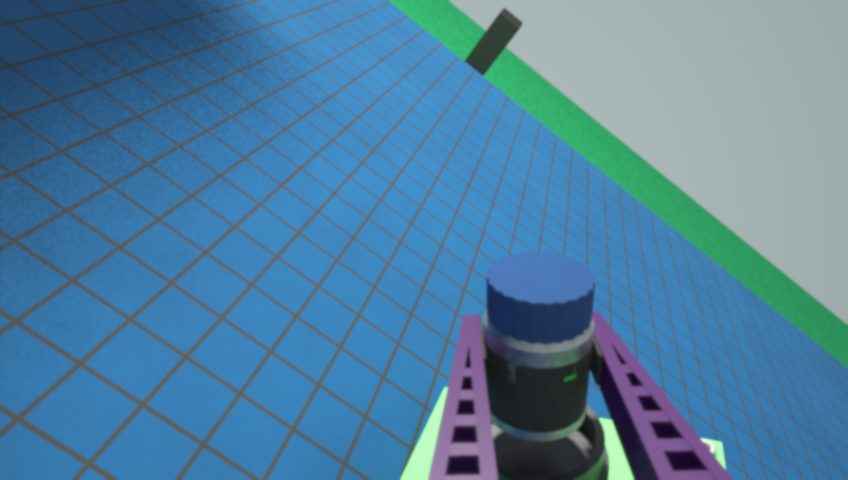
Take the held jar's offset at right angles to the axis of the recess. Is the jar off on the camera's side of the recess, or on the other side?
the other side
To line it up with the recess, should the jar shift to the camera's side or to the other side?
the camera's side
